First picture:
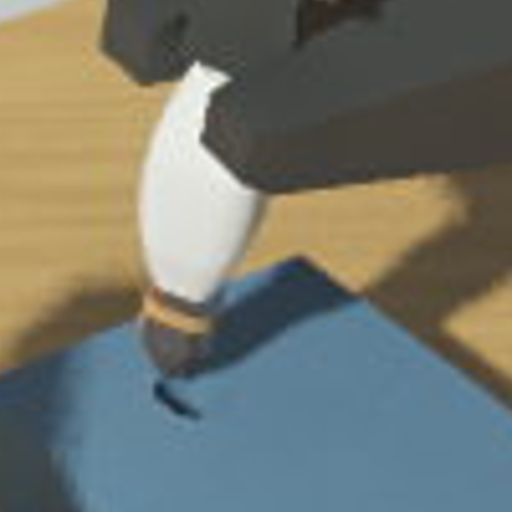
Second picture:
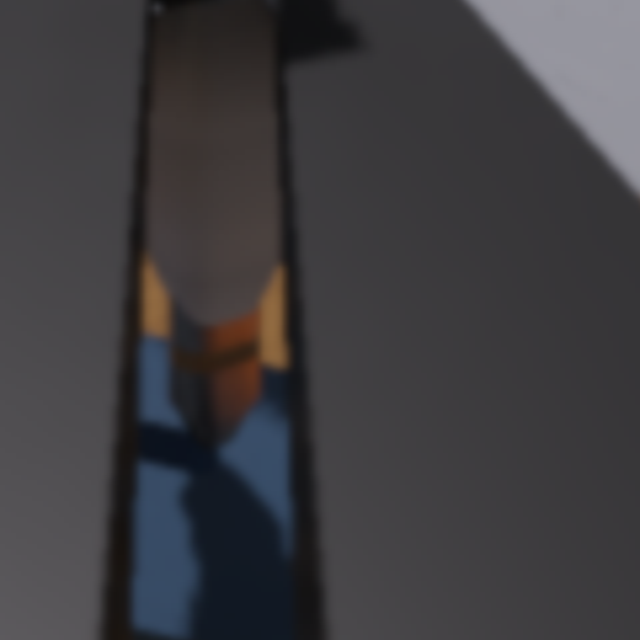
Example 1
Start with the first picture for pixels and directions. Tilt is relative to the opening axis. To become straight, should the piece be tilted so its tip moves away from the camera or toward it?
It should be tilted so its tip moves toward the camera.

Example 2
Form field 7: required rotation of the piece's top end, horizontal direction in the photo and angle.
Left, 10°

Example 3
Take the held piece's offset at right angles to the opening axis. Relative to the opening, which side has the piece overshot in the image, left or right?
Left

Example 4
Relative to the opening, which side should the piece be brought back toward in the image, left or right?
Right

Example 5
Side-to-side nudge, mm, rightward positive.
1.4 mm

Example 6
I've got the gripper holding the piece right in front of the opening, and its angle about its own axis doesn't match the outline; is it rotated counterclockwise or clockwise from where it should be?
It's rotated 35° counterclockwise from where it should be.

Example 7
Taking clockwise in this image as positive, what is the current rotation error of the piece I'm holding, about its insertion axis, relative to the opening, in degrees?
-35°

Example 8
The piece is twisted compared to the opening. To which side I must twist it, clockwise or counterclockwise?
Clockwise

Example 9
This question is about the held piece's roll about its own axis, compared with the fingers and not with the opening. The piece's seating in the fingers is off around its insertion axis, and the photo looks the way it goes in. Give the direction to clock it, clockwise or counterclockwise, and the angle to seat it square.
clockwise, 31°

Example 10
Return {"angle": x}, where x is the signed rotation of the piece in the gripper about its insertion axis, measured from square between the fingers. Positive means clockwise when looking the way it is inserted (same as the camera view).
{"angle": -31}

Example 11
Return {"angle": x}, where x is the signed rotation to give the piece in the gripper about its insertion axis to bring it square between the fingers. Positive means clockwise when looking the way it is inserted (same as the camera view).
{"angle": 31}

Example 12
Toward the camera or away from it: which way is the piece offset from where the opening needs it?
Away
